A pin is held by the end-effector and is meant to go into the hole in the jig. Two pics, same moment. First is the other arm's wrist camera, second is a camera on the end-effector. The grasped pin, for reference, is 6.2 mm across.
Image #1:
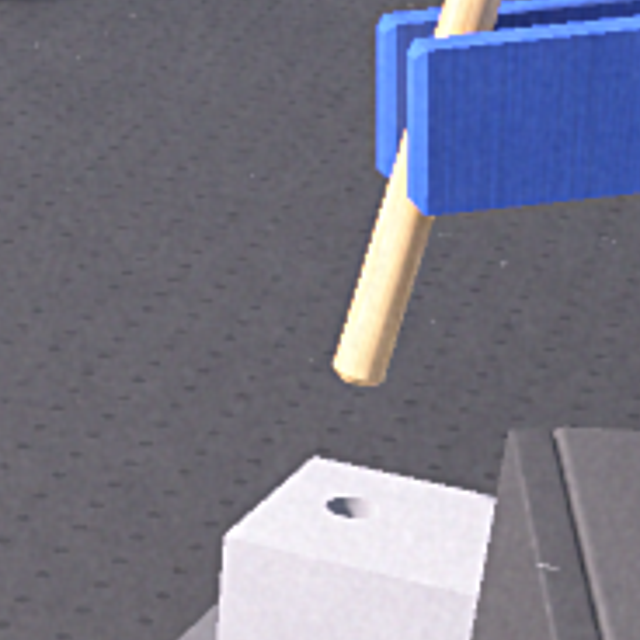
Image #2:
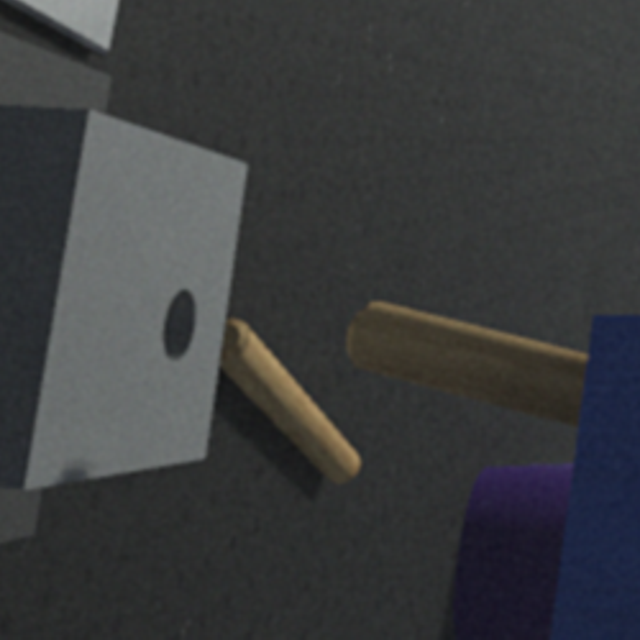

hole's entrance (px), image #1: (352, 507)
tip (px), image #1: (356, 380)
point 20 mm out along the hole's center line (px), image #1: (365, 355)
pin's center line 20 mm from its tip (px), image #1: (404, 224)
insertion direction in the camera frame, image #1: [-0.02, 0.94, 0.35]
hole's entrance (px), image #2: (180, 325)
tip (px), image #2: (358, 332)
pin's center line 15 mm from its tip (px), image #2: (505, 370)
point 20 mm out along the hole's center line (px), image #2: (389, 340)
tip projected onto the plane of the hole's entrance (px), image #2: (184, 319)
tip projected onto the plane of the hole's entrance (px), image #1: (345, 507)
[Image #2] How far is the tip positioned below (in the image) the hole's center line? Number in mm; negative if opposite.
-0.5
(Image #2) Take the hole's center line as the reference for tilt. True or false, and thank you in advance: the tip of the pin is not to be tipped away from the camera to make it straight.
True
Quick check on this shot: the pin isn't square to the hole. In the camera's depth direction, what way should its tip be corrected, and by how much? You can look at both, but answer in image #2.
Toward the camera, 9°
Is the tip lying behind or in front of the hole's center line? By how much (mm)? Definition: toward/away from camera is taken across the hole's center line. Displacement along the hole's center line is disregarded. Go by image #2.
0.7 mm behind
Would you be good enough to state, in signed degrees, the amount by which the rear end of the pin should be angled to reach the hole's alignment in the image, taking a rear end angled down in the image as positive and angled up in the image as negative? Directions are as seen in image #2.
-9°
